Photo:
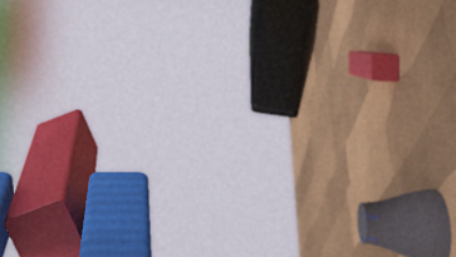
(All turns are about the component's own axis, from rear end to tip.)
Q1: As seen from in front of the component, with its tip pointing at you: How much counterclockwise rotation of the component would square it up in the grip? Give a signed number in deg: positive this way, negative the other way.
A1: +22
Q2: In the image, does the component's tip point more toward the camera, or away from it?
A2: away
